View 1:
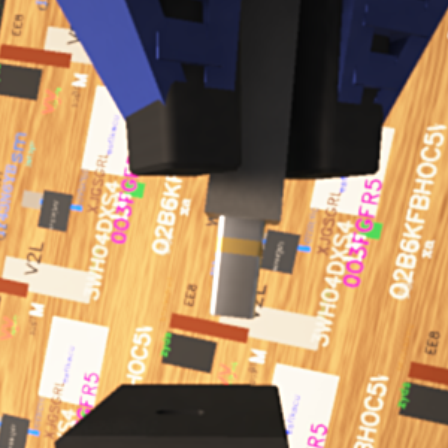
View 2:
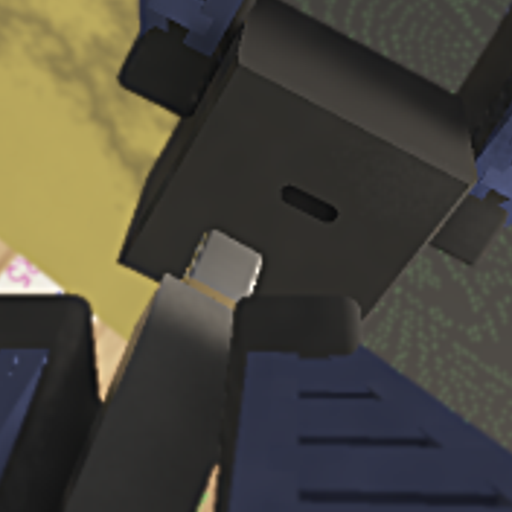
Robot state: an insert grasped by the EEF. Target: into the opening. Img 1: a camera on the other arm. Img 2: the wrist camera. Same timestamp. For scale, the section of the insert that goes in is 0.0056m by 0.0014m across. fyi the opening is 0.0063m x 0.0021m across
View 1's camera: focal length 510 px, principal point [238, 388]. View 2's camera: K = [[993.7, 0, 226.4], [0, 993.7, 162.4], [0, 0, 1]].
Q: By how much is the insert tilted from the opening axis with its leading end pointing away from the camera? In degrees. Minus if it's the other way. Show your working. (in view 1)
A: If it were straight, the insert would be seen about 85° from end-on
It's seen about 85° from end-on
Its back end leans 85 - 85 = 0°
=> 0

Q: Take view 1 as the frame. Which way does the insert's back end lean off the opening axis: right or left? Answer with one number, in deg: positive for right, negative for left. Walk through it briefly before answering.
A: Leading end at [231, 317]
30 mm back along its center line: [261, 46]
If it were straight, that would be at [230, 42]
The difference has a component of 31.4 px right
At about 9.04 px/mm, that's 31.4 / 9.04 = 3.5 mm
Its back end leans asin(3.5 / 30) = 7° that way, so its leading end points left
=> 7

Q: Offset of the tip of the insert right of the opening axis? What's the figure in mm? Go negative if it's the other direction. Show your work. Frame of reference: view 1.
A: Leading end at [231, 317], opening at [180, 412]
Gap along the axis ≈ 12.2 mm
Pushed straight in, it lands at [232, 412]
Its miss has a component of 52.2 px right
Scale that way ≈ 7.77 px/mm
Offset = 52.2 / 7.77 = 6.7 mm
=> 6.7

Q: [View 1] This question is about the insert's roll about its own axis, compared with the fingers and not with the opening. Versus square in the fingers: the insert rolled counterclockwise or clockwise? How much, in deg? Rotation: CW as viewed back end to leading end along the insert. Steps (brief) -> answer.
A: Across its leading end, its midline runs from [209, 314] to [253, 319]
Square in the fingers, that would run from [211, 315] to [251, 318]
So it's rolled about 28° clockwise
=> 28 degrees clockwise
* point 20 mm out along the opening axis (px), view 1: [175, 251]
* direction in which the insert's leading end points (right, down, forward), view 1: [-0.11, 0.97, 0.22]
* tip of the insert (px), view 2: [233, 247]
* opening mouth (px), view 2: [308, 204]
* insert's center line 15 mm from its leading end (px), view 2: [189, 355]
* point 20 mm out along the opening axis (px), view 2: [298, 337]
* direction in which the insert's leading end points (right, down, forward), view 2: [0.22, -0.45, 0.86]
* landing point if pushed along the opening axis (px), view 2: [247, 174]

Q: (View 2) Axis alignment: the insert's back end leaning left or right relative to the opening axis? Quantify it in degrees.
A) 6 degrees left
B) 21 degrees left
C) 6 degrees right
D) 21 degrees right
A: A

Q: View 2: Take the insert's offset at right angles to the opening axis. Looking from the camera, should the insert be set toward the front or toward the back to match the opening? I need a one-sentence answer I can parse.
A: It should be set toward the back.

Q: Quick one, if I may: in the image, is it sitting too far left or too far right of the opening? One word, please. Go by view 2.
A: left
